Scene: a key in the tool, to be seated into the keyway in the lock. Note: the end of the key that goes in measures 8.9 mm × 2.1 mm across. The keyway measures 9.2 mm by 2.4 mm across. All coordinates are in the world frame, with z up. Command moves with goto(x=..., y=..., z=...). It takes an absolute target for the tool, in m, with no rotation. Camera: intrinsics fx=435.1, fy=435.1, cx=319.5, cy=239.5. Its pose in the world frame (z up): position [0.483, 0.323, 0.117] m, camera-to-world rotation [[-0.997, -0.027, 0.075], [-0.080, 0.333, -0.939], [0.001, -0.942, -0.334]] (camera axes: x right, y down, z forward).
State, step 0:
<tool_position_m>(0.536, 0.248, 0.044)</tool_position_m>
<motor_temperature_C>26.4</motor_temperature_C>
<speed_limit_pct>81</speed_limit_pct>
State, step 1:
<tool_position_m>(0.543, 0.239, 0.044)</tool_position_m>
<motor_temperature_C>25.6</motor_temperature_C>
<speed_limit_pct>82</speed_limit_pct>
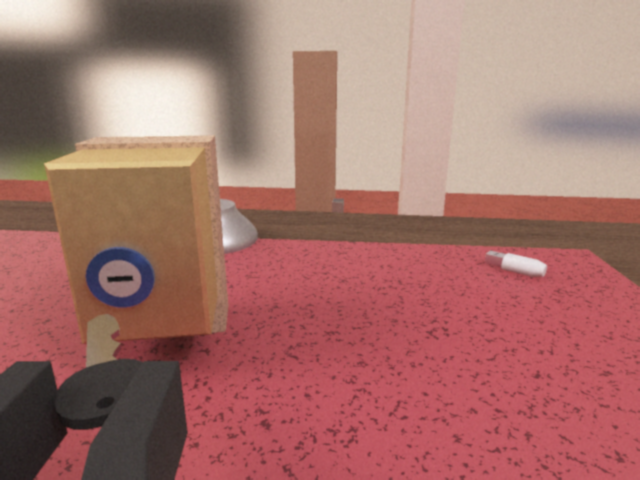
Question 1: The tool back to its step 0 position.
goto(x=0.536, y=0.248, z=0.044)
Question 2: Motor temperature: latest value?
25.6 C
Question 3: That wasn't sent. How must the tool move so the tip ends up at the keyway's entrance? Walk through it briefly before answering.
Now at (0.543, 0.239, 0.044)
Move by (0.006, -0.023, 0.003)
x: 0.543 + 0.006 = 0.549
y: 0.239 - 0.023 = 0.216
z: 0.044 + 0.003 = 0.047
=> goto(x=0.549, y=0.216, z=0.047)
